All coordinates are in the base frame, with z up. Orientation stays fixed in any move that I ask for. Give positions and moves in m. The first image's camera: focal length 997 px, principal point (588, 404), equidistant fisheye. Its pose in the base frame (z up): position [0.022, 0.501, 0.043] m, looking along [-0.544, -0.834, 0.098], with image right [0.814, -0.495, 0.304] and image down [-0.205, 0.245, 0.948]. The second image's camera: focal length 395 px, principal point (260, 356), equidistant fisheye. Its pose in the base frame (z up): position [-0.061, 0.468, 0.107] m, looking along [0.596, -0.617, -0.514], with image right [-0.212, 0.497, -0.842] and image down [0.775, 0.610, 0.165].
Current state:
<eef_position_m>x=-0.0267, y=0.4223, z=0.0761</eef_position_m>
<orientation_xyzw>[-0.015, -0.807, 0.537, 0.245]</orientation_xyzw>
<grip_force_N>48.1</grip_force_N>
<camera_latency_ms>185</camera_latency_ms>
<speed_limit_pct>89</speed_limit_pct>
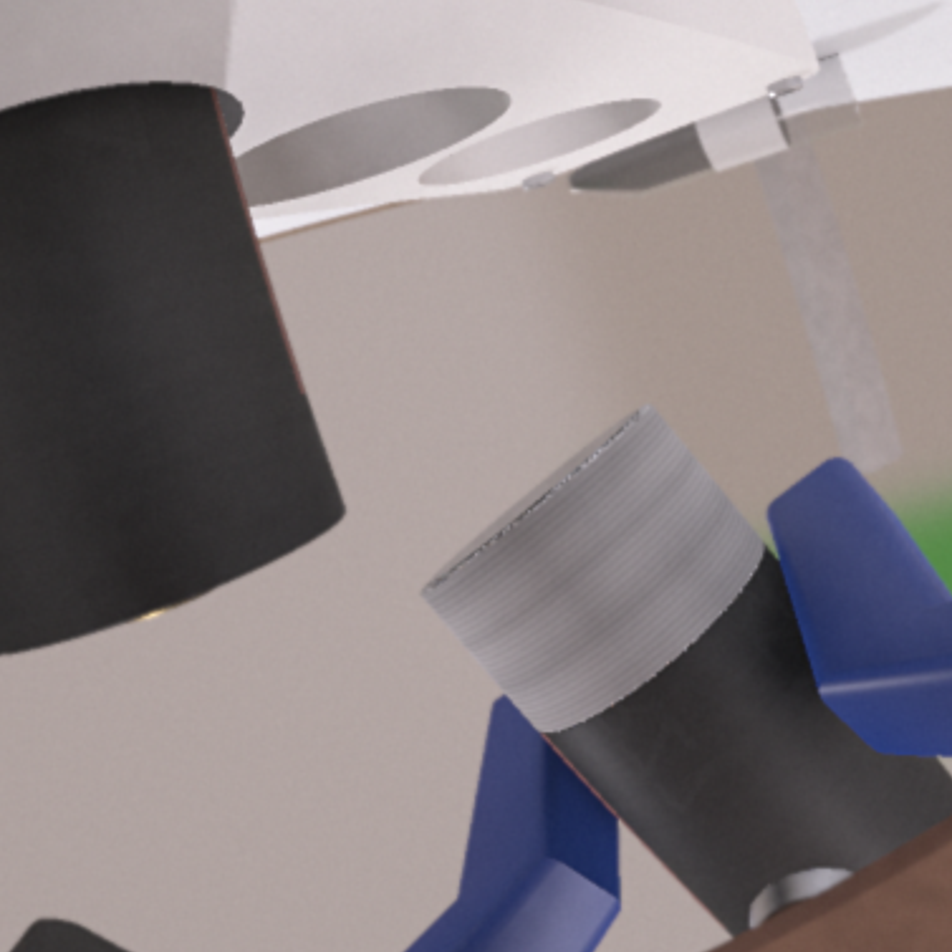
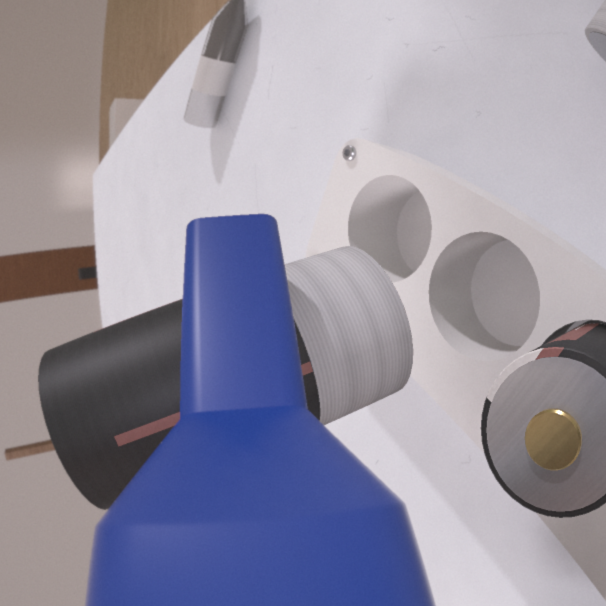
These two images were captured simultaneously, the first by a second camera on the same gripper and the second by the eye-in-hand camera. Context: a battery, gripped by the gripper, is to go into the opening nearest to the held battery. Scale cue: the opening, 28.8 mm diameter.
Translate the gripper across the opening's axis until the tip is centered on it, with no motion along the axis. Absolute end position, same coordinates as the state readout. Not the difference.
x=-0.0313, y=0.4255, z=0.0761
